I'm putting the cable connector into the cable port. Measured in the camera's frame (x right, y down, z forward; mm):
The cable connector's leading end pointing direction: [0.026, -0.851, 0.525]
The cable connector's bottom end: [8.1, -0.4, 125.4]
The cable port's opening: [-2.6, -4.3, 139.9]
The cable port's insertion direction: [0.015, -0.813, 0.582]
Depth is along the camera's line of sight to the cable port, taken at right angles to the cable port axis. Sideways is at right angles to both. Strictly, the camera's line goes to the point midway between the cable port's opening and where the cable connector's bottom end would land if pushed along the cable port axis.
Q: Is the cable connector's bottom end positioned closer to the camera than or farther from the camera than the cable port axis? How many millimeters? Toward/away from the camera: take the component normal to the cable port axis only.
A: closer, 9.4 mm
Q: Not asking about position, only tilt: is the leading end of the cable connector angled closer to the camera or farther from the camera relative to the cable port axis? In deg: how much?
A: closer, 4°
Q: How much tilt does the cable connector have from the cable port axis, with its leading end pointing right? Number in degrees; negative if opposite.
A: +1
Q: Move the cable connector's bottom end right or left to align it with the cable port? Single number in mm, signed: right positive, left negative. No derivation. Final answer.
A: -11.0
